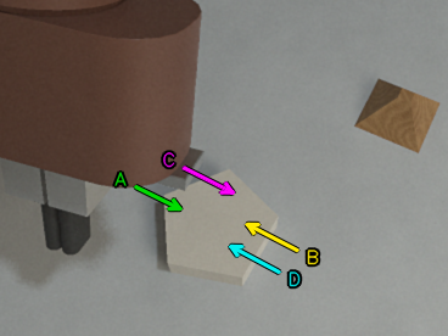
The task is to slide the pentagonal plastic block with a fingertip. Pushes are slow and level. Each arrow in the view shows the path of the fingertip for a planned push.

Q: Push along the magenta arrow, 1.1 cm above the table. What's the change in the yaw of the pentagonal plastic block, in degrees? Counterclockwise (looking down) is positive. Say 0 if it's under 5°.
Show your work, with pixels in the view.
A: The push goes from (184, 168) to (232, 192).
In the view, it goes mostly right.
The center of mass is at (217, 228).
The push's line passes above the center of mass.
Pushing right, above the center of mass, turns it clockwise.
Answer: -29
